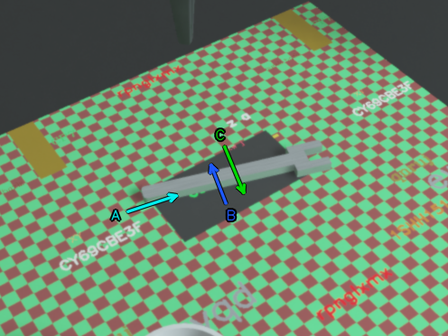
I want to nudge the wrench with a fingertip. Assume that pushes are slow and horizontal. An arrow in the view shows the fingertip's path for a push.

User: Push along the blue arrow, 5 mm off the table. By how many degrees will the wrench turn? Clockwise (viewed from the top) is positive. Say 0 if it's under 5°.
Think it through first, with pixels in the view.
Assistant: The push goes from [226, 203] to [211, 165].
In the view, it goes mostly up.
The center of mass is at [244, 172].
The push's line passes left of the center of mass.
Pushing up, left of the center of mass, turns it clockwise.
Answer: 21
